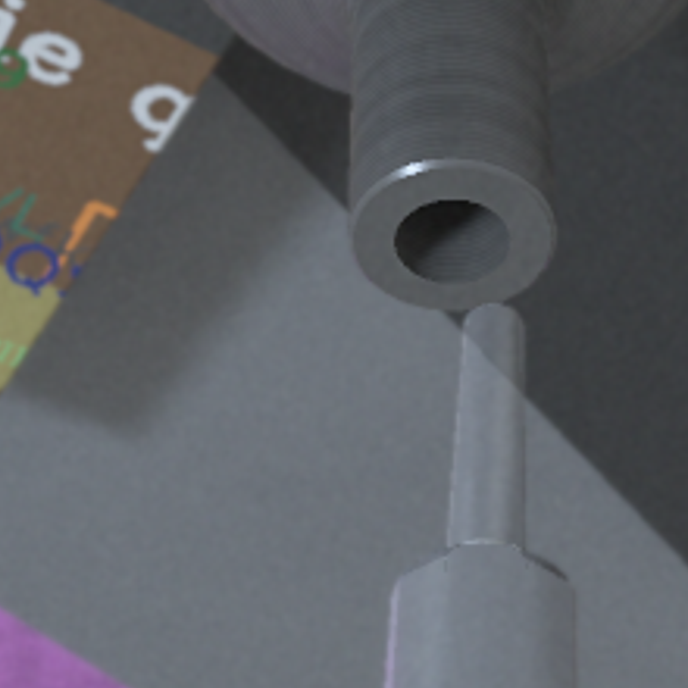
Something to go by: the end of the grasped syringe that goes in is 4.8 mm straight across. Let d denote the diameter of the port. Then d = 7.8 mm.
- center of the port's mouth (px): (452, 242)
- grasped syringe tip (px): (493, 326)
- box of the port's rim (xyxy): [394, 199, 510, 283]
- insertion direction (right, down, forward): [-0.01, -0.86, 0.51]
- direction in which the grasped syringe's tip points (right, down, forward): [0.03, -0.80, 0.60]
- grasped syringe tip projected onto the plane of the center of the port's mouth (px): (491, 242)
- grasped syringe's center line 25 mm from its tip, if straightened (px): (502, 648)
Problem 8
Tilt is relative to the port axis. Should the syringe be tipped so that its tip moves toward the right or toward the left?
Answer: Its tip should move toward the left.
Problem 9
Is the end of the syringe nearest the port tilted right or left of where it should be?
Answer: right
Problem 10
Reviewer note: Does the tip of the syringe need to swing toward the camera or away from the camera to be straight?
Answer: The tip needs to swing 6° toward the camera.
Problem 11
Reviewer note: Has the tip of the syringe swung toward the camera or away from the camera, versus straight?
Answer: The tip has swung 6° away from the camera.
